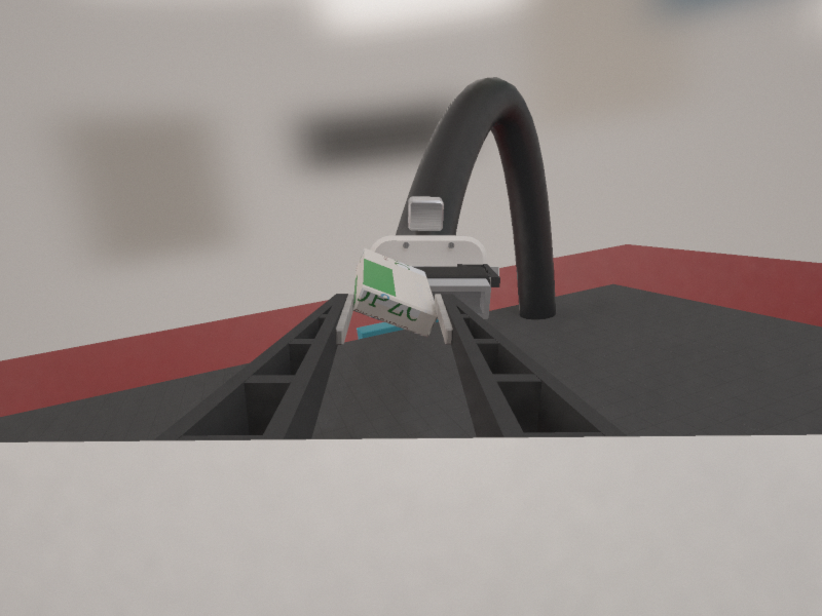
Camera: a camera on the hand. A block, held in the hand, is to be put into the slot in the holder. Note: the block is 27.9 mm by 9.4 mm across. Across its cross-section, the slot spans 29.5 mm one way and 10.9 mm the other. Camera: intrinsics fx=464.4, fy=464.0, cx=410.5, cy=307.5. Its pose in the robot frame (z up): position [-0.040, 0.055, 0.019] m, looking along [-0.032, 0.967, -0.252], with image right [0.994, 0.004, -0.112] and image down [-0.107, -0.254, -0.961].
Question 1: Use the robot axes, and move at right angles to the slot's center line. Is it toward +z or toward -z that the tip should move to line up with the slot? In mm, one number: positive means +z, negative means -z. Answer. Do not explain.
-19.1

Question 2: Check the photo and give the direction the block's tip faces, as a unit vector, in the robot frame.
[-0.07, 0.99, 0.15]

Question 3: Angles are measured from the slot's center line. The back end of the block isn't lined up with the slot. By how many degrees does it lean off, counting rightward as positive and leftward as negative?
+3°

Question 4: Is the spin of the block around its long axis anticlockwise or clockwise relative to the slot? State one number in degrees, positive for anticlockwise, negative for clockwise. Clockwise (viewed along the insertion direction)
-23

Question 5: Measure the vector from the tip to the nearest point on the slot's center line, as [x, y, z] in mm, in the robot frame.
[25.0, 3.3, -19.1]

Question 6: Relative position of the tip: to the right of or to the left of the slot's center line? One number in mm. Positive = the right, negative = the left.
-24.2

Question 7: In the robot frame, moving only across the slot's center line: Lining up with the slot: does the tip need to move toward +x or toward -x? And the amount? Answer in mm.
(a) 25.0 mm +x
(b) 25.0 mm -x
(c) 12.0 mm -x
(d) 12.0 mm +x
a

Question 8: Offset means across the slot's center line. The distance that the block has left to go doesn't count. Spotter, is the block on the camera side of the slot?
Yes

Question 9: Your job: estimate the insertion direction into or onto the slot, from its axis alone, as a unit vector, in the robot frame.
[-0.02, 0.99, 0.15]

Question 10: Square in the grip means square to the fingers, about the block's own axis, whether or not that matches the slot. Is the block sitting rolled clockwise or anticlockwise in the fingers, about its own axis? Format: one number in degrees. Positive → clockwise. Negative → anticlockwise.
+23

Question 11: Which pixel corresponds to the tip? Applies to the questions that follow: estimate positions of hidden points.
x=390, y=269

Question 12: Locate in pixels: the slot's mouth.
x=451, y=302

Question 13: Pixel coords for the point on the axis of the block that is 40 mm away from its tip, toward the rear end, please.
x=395, y=304

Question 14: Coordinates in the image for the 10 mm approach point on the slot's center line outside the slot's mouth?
x=454, y=311

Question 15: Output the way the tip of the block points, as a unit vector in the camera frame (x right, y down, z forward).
[-0.08, -0.39, 0.92]

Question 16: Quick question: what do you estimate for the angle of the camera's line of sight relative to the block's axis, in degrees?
18°

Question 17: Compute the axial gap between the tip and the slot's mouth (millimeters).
1.0 mm

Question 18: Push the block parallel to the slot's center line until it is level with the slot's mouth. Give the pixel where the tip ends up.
x=390, y=268

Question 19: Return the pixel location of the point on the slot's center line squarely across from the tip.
x=451, y=303
